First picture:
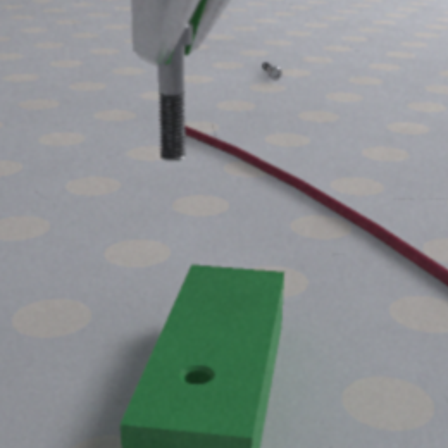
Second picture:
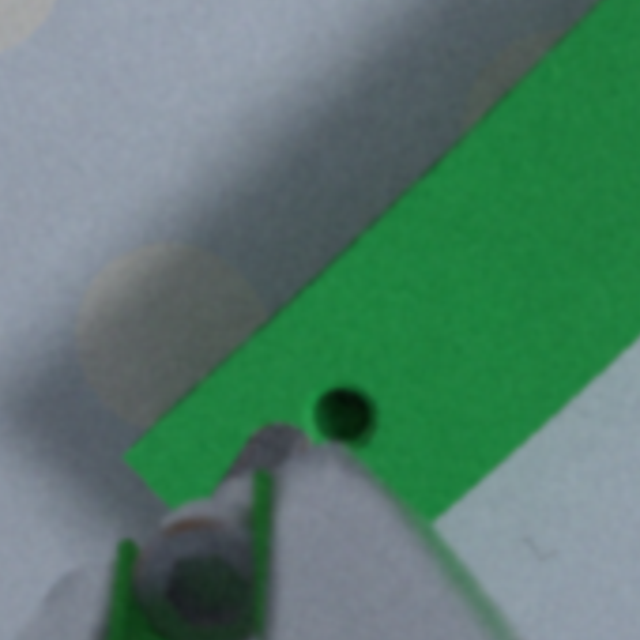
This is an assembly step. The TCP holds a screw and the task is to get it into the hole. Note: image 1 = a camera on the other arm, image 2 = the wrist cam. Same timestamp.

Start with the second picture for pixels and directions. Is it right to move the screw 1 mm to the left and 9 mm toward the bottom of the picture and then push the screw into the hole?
Yes. It's already straight, so go ahead.
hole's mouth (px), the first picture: (197, 374)
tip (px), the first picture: (172, 157)
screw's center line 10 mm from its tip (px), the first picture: (171, 105)
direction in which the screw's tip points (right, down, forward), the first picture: [-0.02, 0.89, 0.46]
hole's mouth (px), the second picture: (340, 417)
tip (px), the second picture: (281, 456)
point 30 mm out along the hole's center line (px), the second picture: (296, 516)
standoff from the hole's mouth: 44 mm
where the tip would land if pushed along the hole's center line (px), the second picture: (351, 326)
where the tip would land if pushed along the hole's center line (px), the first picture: (176, 354)
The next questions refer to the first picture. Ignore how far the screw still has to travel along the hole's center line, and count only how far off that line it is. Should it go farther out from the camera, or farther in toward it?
Farther in toward the camera, 8 mm.
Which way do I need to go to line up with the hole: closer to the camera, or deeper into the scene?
Closer to the camera.
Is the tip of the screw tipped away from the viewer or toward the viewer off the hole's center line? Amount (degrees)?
0 degrees
